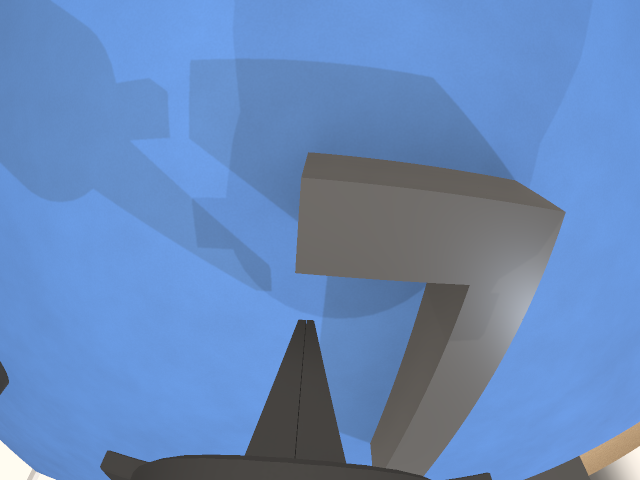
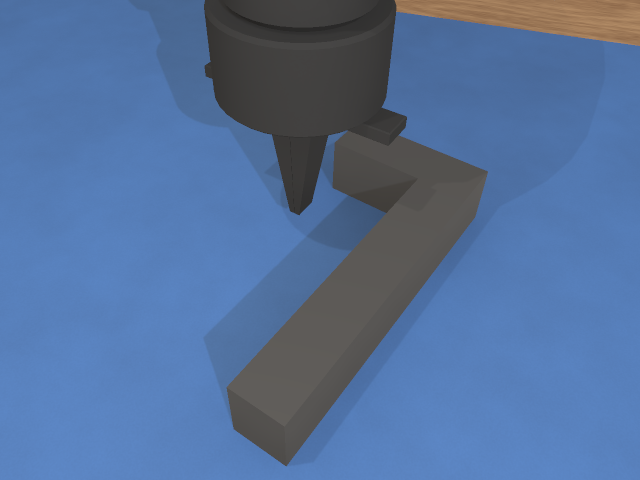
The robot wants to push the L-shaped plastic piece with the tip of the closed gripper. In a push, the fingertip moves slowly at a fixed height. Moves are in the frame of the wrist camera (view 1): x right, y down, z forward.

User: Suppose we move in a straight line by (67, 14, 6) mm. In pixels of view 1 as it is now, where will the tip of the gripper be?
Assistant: (472, 353)

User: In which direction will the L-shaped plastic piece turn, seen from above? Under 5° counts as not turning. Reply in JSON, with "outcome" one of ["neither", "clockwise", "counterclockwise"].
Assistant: {"outcome": "neither"}

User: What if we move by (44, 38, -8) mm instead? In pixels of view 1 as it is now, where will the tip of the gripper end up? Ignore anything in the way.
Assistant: (423, 425)

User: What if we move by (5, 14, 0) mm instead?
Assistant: (320, 366)
